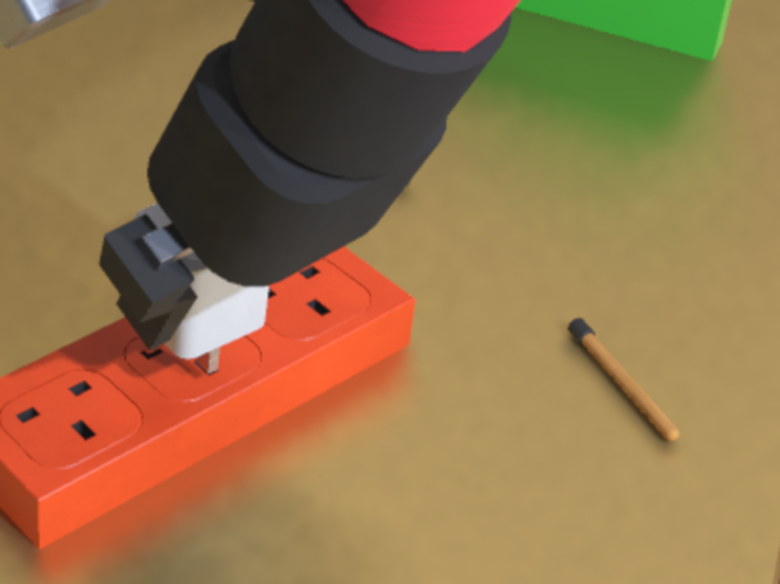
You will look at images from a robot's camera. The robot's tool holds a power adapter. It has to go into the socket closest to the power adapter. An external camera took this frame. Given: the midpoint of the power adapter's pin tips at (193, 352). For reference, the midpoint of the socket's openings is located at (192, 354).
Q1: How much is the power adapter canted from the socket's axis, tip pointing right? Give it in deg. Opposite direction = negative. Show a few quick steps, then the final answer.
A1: Tip at (193, 352)
30 mm back along its center line: (199, 288)
If it were straight, that would be at (196, 286)
The difference has a component of 2.8 px right
At about 2.94 px/mm, that's 2.8 / 2.94 = 1.0 mm
Its top leans asin(1.0 / 30) = 2° that way, so its tip points left
So: -2
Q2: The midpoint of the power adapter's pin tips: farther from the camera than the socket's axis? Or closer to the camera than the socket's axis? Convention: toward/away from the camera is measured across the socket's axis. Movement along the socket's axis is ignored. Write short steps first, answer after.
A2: Tip at (193, 352), socket at (192, 354)
Gap along the axis ≈ 7.2 mm
Pushed straight in, it lands at (192, 368)
Its miss has a component of 13.6 px closer to the camera
Scale that way ≈ 1.92 px/mm
Offset = 13.6 / 1.92 = 7.1 mm
So: closer
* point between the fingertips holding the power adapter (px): (196, 292)
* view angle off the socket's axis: 48°
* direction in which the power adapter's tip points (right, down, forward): [-0.04, 0.82, 0.57]
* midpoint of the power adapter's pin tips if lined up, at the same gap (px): (193, 339)
